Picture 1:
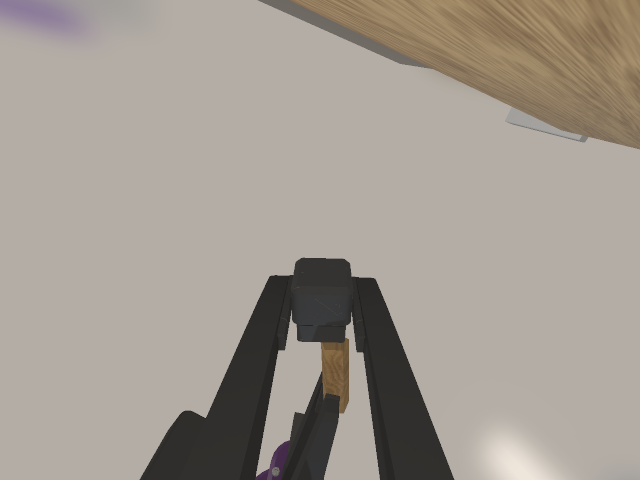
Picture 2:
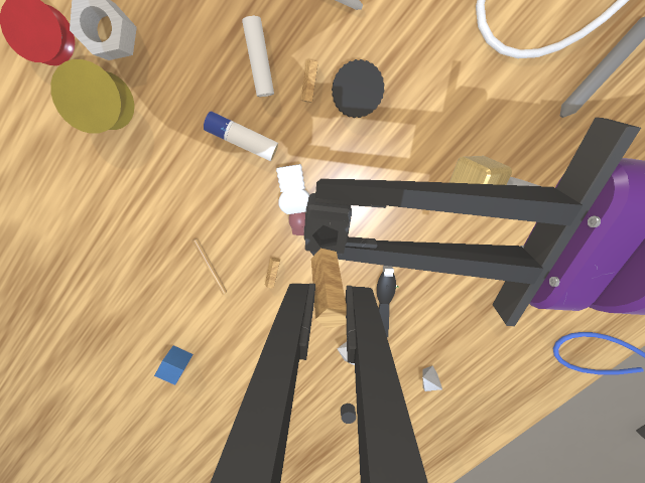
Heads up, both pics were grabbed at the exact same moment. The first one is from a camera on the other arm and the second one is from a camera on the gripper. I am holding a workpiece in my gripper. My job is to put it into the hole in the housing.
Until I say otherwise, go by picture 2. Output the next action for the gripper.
Swing the workpiece's back end 8 deg to the left and 3 deg toward the viewer, pivoting on its tip. Roll it 4 deg clockwise, as seen from its back end. Shift the workpiece 5.3 mm toward the viewer. Then slide it straight in.
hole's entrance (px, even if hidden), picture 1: (321, 324)
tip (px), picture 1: (334, 341)
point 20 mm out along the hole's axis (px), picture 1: (320, 360)
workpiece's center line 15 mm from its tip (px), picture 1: (335, 372)
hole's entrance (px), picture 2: (326, 237)
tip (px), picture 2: (324, 258)
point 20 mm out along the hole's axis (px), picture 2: (323, 264)
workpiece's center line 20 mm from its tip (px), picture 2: (329, 293)
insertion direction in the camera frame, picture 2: [0.06, -0.54, 0.84]
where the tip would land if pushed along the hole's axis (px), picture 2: (325, 247)
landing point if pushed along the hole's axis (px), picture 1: (335, 325)

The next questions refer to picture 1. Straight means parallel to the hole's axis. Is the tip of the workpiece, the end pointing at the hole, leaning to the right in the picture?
No

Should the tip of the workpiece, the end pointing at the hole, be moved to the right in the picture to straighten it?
Yes

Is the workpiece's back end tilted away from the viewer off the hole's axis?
no

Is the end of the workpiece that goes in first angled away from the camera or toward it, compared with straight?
away
